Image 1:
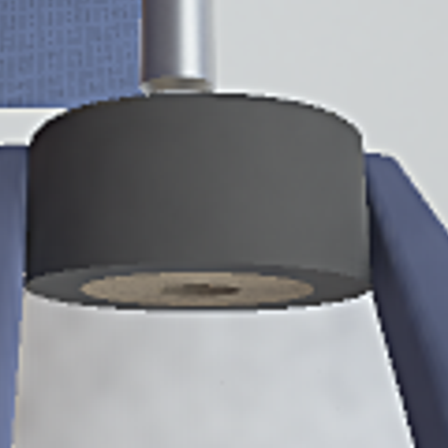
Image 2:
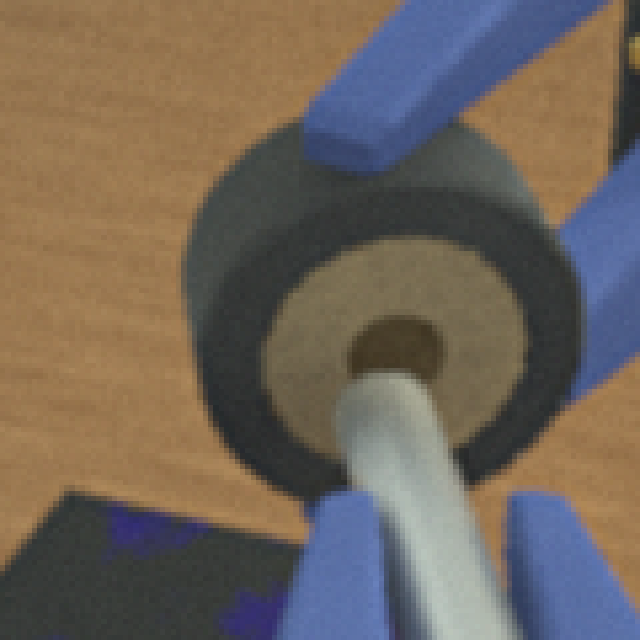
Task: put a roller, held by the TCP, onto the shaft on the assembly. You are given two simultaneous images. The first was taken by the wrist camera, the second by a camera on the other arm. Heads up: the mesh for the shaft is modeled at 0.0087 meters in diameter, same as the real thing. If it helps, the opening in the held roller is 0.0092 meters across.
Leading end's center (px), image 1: [195, 138]
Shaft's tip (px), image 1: [178, 97]
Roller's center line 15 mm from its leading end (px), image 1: [196, 275]
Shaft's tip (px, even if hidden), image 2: [379, 407]
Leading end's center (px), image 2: [396, 357]
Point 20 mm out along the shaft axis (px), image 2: [340, 296]
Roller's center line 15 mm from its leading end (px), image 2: [366, 278]
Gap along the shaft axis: 5.4 mm
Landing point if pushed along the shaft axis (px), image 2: [408, 389]
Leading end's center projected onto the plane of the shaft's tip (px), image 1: [194, 91]
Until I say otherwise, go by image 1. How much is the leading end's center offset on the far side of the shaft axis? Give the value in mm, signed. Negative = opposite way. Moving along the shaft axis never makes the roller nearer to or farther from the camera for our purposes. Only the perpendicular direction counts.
-2.4
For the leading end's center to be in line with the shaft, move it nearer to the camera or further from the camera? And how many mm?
Further, 2.4 mm
